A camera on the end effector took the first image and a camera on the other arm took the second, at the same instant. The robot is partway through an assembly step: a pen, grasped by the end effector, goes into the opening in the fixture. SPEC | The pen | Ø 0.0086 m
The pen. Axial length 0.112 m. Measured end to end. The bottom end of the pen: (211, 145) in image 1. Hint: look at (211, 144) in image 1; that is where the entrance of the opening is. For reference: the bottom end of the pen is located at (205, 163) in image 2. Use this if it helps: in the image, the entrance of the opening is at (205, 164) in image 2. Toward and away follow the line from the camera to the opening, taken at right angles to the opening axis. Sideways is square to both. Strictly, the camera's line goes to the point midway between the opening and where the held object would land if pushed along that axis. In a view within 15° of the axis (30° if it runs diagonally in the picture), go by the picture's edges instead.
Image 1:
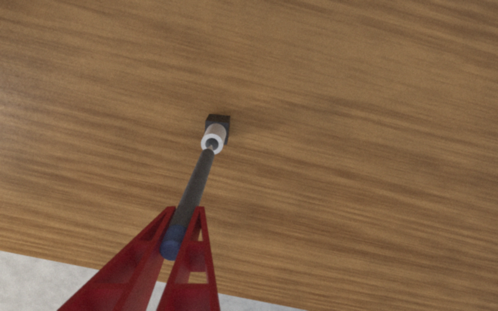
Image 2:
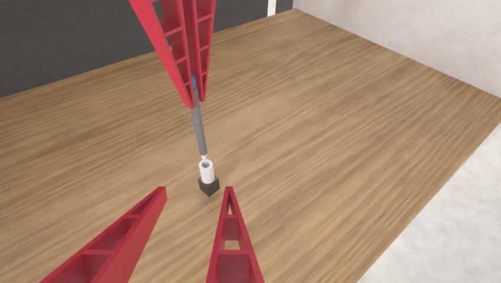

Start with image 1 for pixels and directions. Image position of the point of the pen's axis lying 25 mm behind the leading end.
(206, 159)

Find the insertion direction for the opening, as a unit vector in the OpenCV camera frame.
[0.00, -0.35, 0.94]

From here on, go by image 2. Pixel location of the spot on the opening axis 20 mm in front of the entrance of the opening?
(203, 153)

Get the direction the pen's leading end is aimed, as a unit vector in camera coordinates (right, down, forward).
[-0.02, 0.68, 0.73]

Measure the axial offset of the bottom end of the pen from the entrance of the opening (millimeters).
2.5

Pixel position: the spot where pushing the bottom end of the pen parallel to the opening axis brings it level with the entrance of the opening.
(205, 164)

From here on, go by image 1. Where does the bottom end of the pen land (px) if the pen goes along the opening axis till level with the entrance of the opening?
(211, 144)
